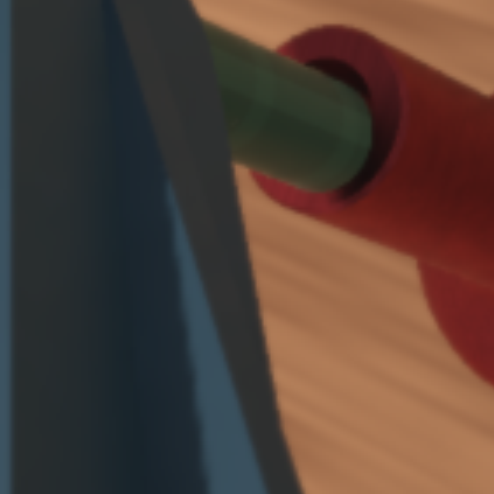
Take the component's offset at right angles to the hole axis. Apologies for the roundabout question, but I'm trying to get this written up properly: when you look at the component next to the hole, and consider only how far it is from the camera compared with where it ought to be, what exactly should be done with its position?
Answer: Move it farther from the camera
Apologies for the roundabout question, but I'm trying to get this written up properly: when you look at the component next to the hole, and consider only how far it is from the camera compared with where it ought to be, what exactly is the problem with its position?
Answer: It's too close to the camera
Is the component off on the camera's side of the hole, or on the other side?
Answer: the camera's side
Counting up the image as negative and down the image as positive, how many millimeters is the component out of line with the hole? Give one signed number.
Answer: +1 mm
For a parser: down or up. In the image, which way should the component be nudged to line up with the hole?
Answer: up
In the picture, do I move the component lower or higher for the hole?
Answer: Move it higher in the picture.
